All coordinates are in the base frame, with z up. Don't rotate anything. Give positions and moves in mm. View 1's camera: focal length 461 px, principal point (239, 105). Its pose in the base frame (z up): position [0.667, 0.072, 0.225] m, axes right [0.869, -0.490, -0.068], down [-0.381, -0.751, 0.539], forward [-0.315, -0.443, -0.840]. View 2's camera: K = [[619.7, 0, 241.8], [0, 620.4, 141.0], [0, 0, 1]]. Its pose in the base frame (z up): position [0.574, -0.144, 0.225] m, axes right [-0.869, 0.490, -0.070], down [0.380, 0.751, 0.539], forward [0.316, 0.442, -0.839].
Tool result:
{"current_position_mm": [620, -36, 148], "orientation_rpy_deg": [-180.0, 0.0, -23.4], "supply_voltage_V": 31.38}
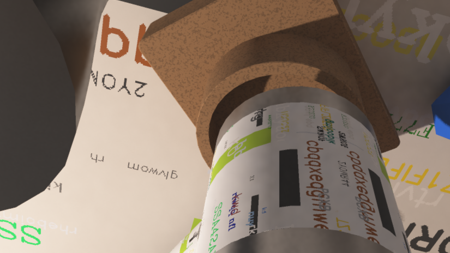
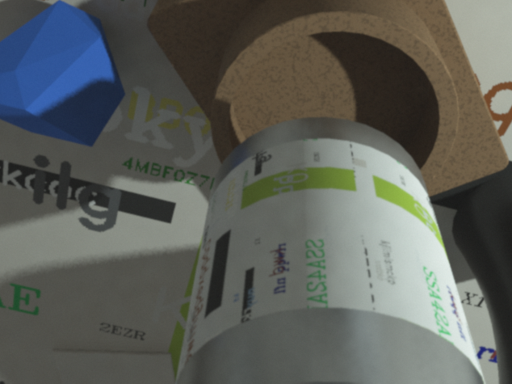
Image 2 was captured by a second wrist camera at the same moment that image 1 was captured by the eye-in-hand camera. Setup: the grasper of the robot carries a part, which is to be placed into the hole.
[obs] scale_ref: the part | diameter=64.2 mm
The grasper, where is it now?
[620, -36, 148]
